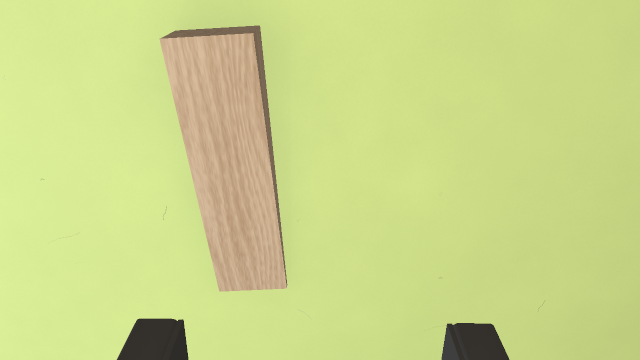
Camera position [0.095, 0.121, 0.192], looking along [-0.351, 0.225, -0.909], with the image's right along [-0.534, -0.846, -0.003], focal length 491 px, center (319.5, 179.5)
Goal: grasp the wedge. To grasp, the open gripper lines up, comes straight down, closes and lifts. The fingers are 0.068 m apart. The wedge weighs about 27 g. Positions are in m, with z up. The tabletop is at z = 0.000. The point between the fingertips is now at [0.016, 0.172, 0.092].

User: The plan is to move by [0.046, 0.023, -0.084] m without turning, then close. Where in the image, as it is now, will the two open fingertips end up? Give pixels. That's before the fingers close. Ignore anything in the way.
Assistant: [121, 139] and [292, 142]

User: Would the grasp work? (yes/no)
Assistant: yes

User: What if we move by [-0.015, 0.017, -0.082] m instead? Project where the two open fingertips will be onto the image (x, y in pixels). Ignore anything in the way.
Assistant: [224, 246] and [380, 249]

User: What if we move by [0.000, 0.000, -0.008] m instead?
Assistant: [194, 322] and [436, 326]

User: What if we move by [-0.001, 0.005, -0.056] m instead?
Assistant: [216, 242] and [399, 245]

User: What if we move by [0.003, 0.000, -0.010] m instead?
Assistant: [188, 310] and [429, 313]

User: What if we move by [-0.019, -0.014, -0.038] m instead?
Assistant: [282, 283] and [479, 286]

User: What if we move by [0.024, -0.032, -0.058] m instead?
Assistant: [257, 135] and [456, 139]
